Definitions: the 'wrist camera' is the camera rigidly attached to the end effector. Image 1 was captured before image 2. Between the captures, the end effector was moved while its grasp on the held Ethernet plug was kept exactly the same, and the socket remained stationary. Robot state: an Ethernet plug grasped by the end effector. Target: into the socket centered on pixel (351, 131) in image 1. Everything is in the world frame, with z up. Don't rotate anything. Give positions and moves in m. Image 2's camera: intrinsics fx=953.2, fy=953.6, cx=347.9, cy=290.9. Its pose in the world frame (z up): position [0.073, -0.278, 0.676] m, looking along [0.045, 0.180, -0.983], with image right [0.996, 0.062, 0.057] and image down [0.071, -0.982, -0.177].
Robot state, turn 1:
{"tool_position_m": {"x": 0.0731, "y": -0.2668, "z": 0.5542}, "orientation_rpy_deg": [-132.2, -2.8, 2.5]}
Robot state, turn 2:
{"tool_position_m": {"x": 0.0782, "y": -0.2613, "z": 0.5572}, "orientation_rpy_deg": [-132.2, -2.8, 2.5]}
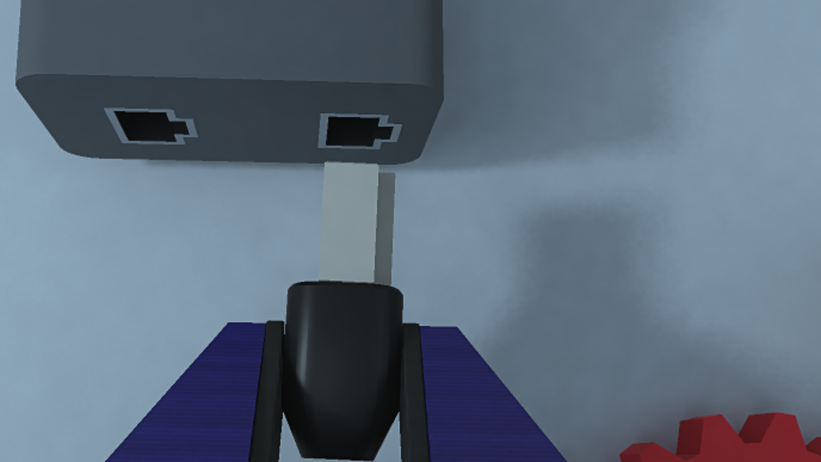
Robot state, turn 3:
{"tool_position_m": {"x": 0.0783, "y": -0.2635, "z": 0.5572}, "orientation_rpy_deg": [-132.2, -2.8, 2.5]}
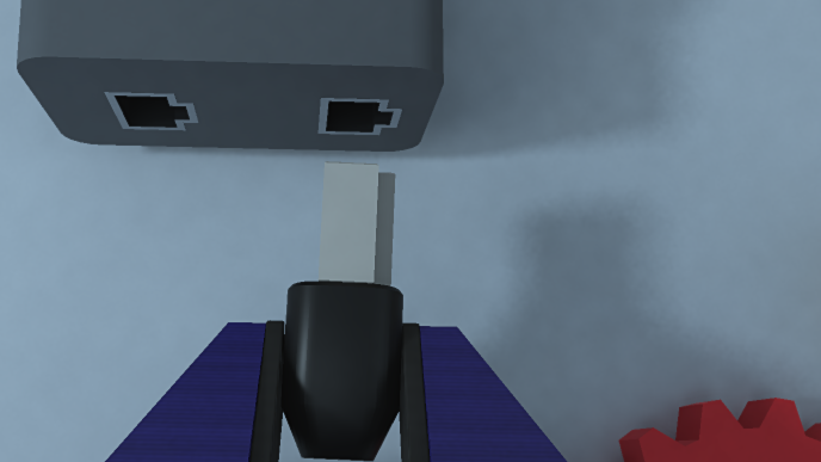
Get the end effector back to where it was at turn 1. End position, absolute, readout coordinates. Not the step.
{"x": 0.0731, "y": -0.2668, "z": 0.5542}
